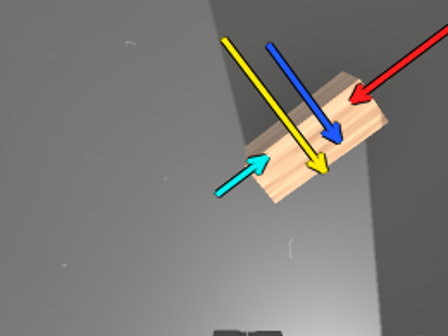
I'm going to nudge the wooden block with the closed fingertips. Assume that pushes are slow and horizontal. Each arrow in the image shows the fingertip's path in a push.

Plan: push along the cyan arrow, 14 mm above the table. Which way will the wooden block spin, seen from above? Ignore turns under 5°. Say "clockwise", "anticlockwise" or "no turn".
no turn
